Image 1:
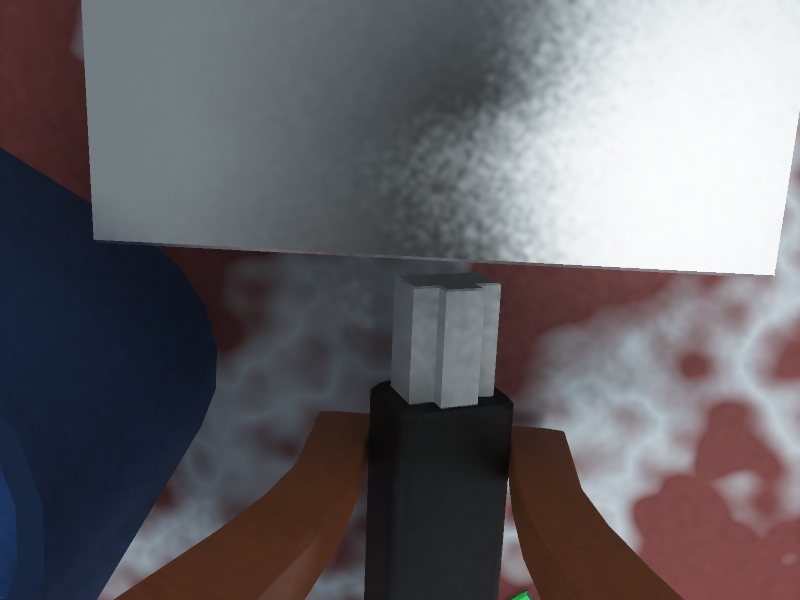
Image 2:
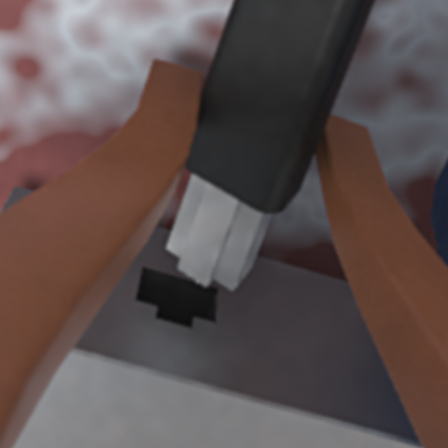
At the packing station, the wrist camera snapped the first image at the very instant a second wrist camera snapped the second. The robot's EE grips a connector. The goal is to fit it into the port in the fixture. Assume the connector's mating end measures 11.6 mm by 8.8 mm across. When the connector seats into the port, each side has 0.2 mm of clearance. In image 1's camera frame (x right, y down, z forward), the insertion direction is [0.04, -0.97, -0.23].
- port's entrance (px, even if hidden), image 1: [473, 241]
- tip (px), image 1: [447, 279]
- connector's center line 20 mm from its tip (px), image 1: [439, 428]
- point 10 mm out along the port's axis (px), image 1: [468, 322]
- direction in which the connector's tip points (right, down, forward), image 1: [0.04, -0.97, -0.24]
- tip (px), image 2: [208, 259]
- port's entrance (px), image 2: [178, 293]
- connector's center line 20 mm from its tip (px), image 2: [250, 145]
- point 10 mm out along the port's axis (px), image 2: [198, 238]
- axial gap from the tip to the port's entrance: 5.2 mm
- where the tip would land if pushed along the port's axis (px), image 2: [198, 287]
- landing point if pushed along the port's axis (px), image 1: [449, 237]

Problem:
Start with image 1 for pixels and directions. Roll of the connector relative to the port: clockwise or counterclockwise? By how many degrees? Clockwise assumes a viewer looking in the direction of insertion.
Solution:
25 degrees clockwise

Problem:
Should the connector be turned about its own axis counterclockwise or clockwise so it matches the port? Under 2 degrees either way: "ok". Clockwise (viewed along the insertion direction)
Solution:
counterclockwise

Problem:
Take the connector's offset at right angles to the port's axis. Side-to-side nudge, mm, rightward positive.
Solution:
2.9 mm

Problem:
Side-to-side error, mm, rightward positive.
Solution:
-2.9 mm

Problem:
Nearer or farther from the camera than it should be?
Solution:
farther

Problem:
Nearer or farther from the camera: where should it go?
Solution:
nearer

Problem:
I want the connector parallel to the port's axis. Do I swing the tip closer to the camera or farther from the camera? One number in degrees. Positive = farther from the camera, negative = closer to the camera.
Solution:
1
